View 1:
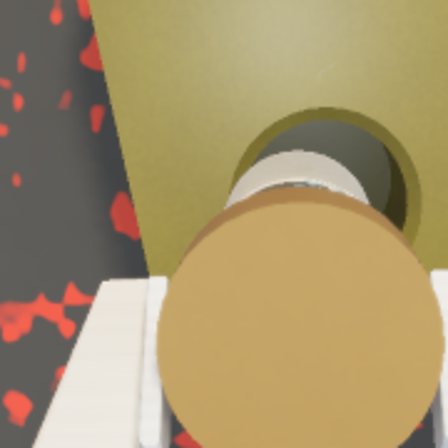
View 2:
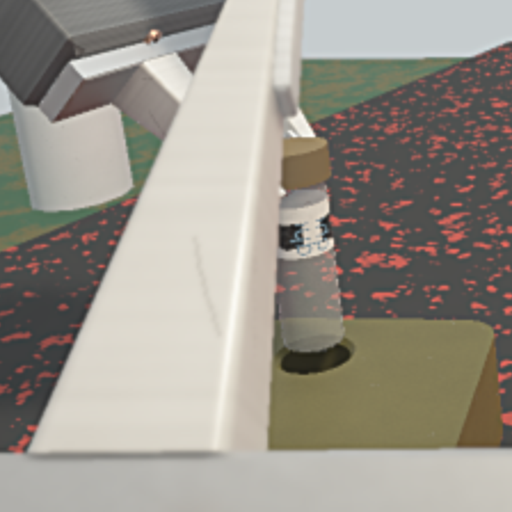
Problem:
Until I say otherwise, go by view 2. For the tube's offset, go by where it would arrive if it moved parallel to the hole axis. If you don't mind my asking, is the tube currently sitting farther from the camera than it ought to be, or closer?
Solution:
farther
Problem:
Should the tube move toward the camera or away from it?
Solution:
toward
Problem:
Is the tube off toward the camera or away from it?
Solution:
away
